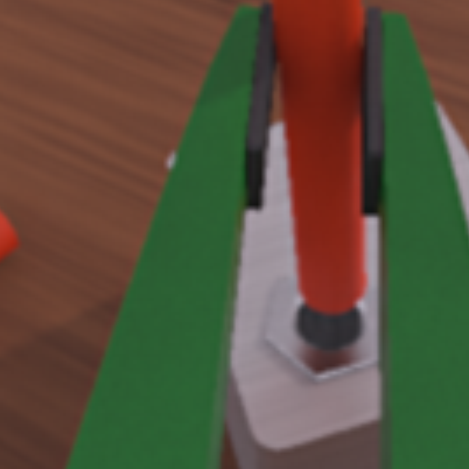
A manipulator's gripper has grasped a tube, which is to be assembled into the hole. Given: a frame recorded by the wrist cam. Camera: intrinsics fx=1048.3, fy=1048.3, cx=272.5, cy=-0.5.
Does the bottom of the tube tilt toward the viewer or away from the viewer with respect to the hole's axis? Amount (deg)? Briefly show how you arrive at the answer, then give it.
Bottom at (332, 283)
50 mm back along its center line: (321, 91)
If it were straight, that would be at (337, 94)
The difference has a component of 2.4 px away from the viewer
At about 4.59 px/mm, that's 2.4 / 4.59 = 0.5 mm
Its upper end leans asin(0.5 / 50) = 1° that way, so its bottom points toward the viewer
Answer: Toward, 1°

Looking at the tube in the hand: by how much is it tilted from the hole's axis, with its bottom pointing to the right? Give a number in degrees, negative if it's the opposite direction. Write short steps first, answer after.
Bottom at (332, 283)
50 mm back along its center line: (321, 91)
If it were straight, that would be at (337, 94)
The difference has a component of 16.2 px to the left
At about 6.43 px/mm, that's 16.2 / 6.43 = 2.5 mm
Its upper end leans asin(2.5 / 50) = 3° that way, so its bottom points to the right
Answer: +3

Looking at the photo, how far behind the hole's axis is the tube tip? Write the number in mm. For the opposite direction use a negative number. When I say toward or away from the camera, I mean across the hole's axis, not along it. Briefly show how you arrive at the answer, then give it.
Bottom at (332, 283), hole at (329, 316)
Gap along the axis ≈ 13.2 mm
Pushed straight in, it lands at (330, 322)
Its miss has a component of 6.2 px toward the viewer
Scale that way ≈ 4.51 px/mm
Offset = 6.2 / 4.51 = 1.4 mm
Answer: -1.4
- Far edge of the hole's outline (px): (330, 287)
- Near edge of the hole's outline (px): (328, 346)
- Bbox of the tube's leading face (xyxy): [297, 254, 366, 313]
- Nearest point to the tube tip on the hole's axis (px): (330, 276)
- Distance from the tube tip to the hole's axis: 1.4 mm
